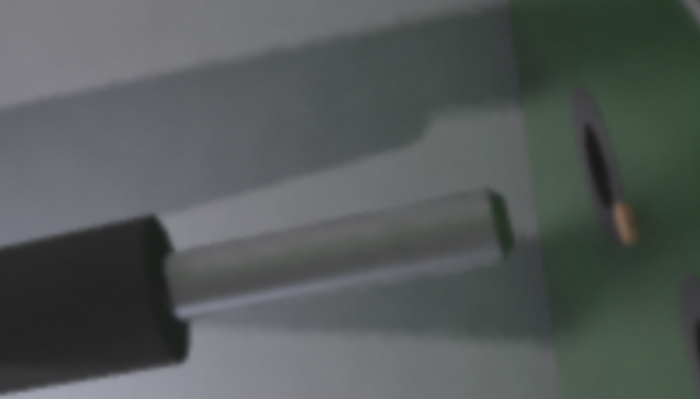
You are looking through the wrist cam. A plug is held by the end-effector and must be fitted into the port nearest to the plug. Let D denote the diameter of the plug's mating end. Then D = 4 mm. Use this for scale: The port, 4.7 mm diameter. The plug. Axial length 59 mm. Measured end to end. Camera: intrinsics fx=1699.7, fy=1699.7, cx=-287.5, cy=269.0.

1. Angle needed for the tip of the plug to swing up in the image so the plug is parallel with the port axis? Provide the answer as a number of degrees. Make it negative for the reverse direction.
2
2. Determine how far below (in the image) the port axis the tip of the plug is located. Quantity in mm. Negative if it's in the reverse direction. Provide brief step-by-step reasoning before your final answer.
Tip at (508,222), port at (598,166)
Gap along the axis ≈ 5.2 mm
Pushed straight in, it lands at (618,197)
Its miss has a component of 35.3 px down in the image
Scale that way ≈ 19.37 px/mm
Offset = 35.3 / 19.37 = 1.8 mm
Answer: 1.8
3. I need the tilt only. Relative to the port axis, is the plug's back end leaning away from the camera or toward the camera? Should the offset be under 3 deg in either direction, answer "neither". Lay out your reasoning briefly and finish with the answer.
If it were straight, the plug would be seen about 82° from end-on
It's seen about 93° from end-on
Its back end leans 93 - 82 = 11° away from the camera, so its tip points toward the camera
Answer: away
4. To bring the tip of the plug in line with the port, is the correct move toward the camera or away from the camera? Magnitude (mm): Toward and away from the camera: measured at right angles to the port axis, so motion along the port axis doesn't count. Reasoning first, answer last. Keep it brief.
Tip at (508,222), port at (598,166)
Gap along the axis ≈ 5.2 mm
Pushed straight in, it lands at (618,197)
Its miss has a component of 10.6 px toward the camera
Scale that way ≈ 3.97 px/mm
Offset = 10.6 / 3.97 = 2.7 mm
Answer: away, 2.7 mm
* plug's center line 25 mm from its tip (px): (49,311)
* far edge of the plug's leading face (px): (510,222)
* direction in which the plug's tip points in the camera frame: [0.86, -0.20, -0.47]
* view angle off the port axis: 80 deg
